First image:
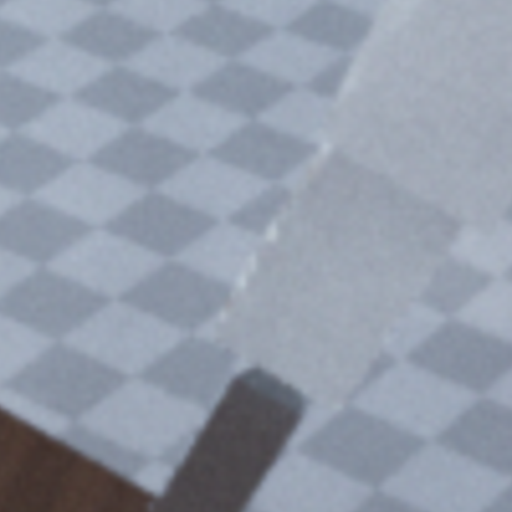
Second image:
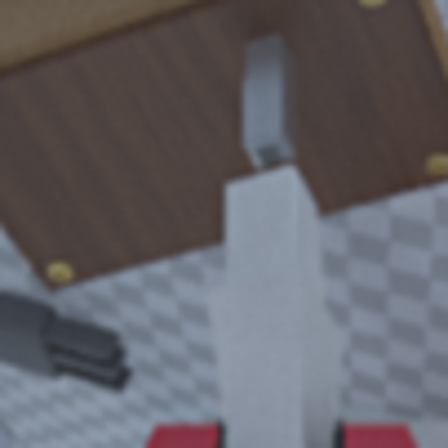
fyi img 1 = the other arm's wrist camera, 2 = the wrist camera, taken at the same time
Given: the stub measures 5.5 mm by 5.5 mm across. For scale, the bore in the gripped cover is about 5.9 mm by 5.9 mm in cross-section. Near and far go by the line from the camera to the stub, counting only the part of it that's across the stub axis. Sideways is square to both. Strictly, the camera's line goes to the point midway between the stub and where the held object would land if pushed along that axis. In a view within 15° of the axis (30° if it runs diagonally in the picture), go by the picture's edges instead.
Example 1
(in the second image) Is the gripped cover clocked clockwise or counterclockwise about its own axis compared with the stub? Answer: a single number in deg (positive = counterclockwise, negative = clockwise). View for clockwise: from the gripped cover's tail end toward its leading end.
0

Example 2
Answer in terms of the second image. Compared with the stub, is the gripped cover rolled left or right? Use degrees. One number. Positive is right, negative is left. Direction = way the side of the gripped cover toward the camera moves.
0

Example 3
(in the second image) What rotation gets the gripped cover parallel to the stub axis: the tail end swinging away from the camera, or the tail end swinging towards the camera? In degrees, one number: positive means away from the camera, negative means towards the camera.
-1

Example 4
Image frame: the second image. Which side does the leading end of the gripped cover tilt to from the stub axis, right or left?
left

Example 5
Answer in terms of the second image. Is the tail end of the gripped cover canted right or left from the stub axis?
right

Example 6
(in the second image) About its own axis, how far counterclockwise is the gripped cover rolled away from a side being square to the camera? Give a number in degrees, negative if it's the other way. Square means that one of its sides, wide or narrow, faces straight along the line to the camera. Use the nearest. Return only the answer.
+20

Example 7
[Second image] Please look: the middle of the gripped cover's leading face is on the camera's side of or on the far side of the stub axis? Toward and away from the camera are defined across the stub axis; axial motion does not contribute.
far side

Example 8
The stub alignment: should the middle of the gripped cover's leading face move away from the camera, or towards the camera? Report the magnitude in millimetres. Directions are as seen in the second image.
3.5 mm towards

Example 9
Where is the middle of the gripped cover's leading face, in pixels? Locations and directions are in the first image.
(292,335)

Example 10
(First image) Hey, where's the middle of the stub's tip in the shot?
(287,362)

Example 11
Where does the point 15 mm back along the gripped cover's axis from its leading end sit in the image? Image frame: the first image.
(395,179)

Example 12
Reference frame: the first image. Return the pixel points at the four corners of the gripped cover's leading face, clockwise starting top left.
(249,257), (375,330), (337,416), (206,340)

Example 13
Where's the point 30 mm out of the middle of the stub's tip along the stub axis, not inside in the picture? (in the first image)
(491,34)

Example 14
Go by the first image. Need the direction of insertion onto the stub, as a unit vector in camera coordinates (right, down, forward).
[-0.40, 0.71, 0.57]

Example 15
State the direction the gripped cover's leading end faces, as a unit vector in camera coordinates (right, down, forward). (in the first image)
[-0.41, 0.69, 0.60]

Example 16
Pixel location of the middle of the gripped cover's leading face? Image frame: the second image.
(272,198)

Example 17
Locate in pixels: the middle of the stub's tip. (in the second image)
(269,154)

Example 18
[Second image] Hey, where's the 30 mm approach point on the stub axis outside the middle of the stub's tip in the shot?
(267,325)

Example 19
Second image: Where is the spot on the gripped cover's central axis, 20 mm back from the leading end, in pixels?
(276,314)

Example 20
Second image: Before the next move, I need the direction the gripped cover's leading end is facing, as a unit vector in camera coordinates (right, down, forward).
[-0.03, -0.73, 0.68]

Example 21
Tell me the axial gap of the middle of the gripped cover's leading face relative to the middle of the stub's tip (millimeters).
4.7

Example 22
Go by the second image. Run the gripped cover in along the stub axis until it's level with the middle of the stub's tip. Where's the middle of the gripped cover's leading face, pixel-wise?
(272,174)

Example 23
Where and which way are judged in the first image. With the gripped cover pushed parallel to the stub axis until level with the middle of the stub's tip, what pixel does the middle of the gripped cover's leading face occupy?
(262,383)

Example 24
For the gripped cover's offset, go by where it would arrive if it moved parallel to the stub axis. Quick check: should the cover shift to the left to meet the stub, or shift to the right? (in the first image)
It should shift to the right.
